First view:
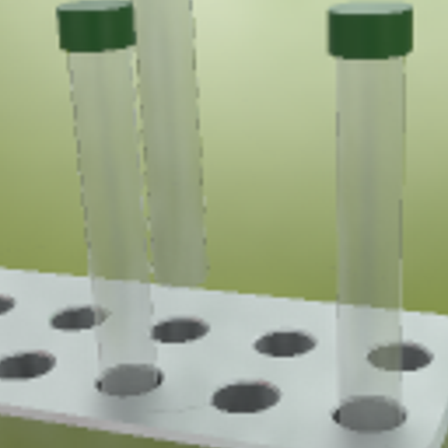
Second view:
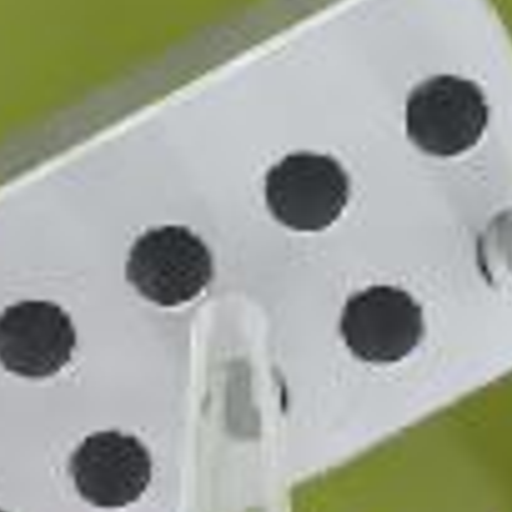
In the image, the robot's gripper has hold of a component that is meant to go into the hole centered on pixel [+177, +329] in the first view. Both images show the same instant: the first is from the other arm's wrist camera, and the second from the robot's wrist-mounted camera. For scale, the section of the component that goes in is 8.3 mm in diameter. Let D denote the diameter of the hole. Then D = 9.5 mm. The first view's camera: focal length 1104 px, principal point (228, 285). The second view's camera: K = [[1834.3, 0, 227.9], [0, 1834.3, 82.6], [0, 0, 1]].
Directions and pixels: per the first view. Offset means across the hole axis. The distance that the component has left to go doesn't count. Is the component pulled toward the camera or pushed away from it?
pulled

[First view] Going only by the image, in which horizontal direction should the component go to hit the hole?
Leftward

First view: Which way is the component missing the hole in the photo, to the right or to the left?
It's missing it to the right.

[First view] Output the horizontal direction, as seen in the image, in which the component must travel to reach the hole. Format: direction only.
left
